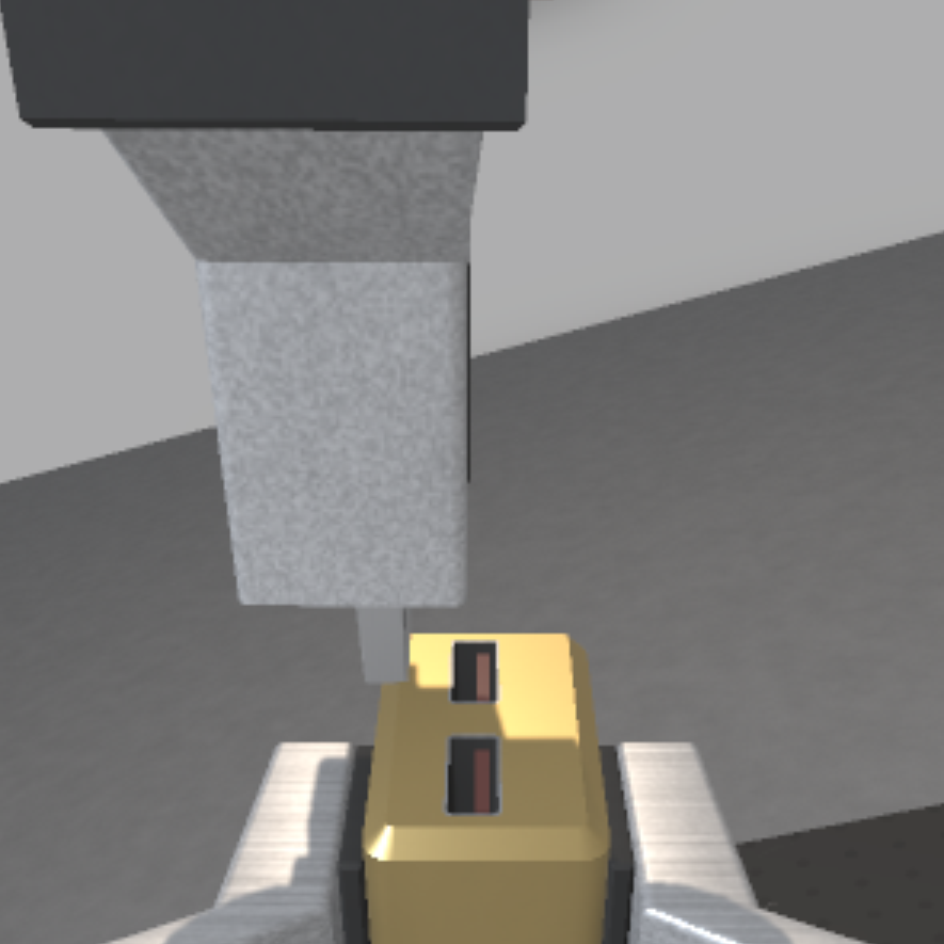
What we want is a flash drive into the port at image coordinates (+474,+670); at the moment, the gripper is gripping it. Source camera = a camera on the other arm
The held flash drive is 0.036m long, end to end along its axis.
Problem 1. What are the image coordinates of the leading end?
(389, 645)
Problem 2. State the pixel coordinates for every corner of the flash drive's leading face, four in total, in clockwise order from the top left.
(371, 608), (412, 608), (408, 683), (364, 684)
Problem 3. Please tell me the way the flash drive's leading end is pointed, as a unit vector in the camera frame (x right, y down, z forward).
[0.02, 0.67, 0.74]
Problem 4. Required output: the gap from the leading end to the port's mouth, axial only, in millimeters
3.3
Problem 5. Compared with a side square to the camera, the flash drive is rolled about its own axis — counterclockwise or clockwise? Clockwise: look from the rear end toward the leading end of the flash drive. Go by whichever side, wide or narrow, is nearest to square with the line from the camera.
Clockwise
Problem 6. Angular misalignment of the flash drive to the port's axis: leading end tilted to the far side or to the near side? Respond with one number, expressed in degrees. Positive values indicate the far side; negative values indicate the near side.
+11
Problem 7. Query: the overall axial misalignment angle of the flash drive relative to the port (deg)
11
